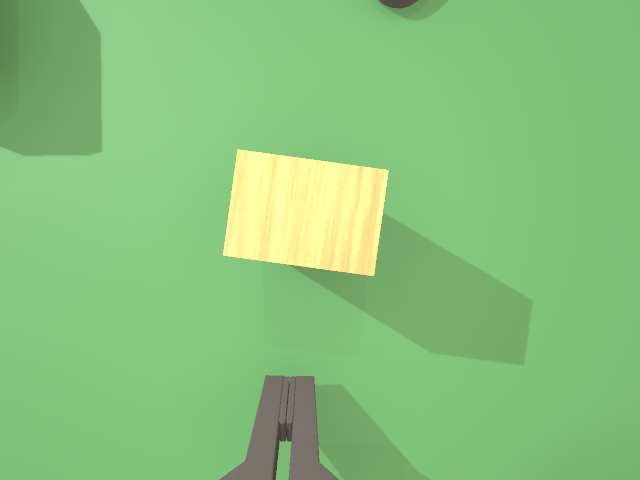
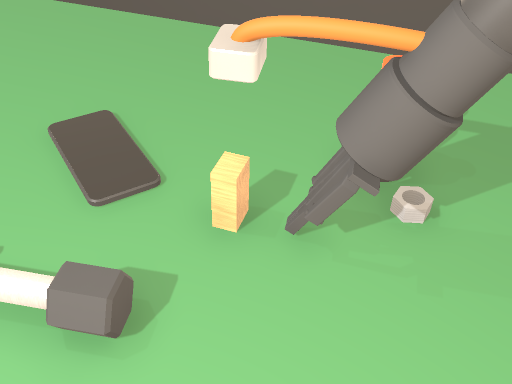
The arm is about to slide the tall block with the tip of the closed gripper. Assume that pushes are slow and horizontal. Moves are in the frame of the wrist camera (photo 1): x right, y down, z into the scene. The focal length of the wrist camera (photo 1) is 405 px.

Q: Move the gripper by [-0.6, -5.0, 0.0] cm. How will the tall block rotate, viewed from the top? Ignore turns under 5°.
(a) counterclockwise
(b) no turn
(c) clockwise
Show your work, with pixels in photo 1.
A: The push goes from [290, 385] to [272, 238].
In photo 1, it goes mostly up.
The center of mass is at [309, 219]. Projected to the push's height, it's at [310, 223].
The push's line passes left of the center of mass.
Pushing up, left of the center of mass, turns it clockwise.
Answer: c
